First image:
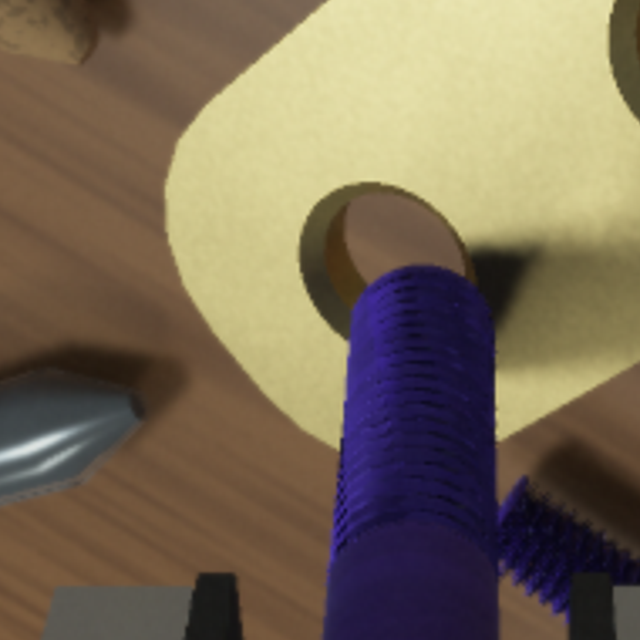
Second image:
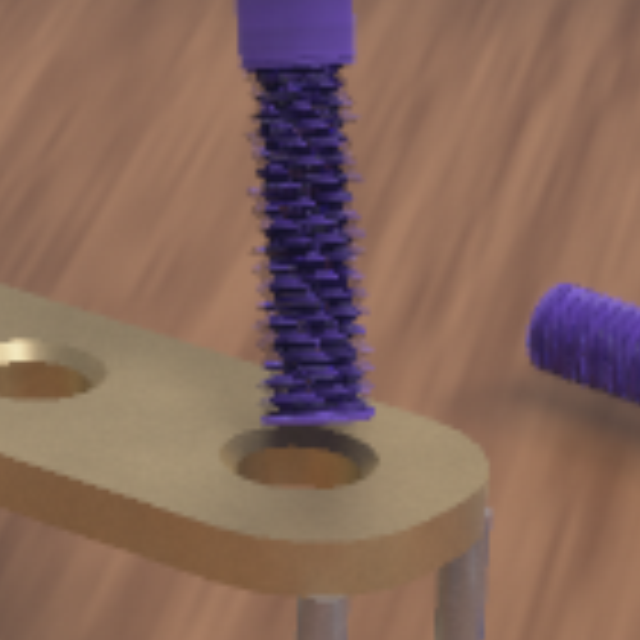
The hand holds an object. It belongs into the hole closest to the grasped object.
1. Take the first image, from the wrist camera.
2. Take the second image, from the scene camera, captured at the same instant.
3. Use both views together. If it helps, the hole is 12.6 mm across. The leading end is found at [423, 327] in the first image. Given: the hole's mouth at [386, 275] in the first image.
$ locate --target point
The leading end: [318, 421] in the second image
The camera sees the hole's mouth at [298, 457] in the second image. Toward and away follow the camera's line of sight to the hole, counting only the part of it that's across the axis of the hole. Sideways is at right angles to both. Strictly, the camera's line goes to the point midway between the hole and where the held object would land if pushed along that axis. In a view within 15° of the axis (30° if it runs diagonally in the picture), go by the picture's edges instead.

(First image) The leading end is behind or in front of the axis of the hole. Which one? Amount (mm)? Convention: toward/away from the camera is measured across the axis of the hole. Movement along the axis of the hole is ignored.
0 mm

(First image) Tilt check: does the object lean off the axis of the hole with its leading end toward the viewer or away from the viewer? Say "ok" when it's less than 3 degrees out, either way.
away

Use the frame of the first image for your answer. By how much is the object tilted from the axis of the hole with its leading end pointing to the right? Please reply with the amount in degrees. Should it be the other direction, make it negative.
-16

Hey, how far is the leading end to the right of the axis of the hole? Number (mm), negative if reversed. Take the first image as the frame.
5

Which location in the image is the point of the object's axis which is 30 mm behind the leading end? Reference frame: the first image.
[415, 540]

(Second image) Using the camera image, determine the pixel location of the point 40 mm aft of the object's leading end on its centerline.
[295, 23]

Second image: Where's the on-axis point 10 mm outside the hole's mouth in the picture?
[303, 364]

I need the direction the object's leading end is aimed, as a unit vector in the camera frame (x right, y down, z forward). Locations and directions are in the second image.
[0.06, 1.00, 0.03]

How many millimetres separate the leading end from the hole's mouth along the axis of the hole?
2 mm

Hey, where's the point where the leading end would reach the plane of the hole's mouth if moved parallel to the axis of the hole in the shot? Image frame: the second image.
[317, 439]

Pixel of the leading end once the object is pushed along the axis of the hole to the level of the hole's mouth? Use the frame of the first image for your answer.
[432, 315]

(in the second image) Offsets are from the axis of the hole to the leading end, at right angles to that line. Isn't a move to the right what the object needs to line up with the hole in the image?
No

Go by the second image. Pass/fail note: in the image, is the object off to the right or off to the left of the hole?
Off to the right
